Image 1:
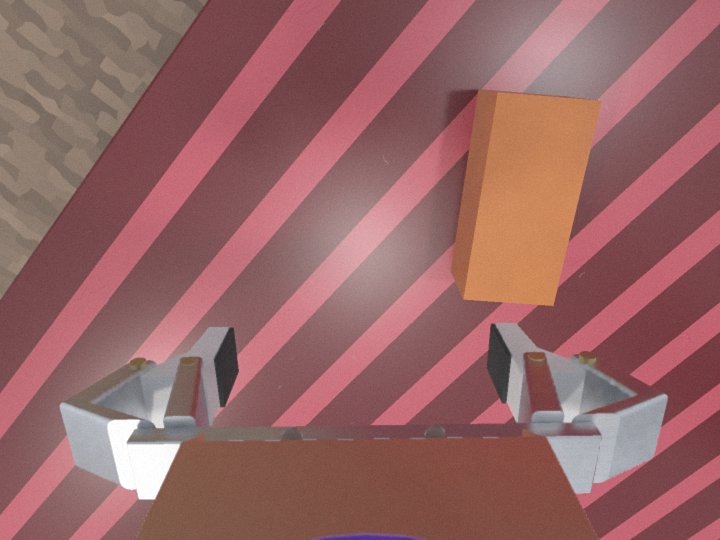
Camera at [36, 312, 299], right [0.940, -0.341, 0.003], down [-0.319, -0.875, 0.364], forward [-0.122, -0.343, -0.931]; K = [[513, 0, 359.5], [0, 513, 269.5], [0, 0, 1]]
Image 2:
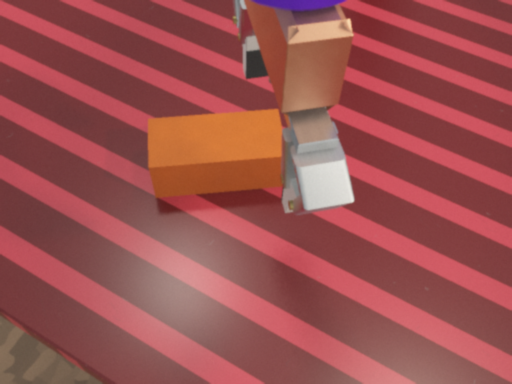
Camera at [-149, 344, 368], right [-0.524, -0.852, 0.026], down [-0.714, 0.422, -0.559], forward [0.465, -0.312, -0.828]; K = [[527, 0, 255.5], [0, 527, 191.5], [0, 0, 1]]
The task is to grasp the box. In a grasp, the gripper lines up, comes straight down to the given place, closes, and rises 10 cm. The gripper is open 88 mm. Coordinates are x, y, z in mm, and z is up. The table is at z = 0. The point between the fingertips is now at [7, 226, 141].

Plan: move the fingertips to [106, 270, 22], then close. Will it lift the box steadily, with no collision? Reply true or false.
true

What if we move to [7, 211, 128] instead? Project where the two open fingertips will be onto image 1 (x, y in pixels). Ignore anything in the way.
[261, 365] and [490, 362]

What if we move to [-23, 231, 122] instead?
[173, 337] and [399, 334]

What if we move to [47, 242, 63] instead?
[336, 211] and [523, 208]

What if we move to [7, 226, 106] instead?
[255, 306] and [468, 303]
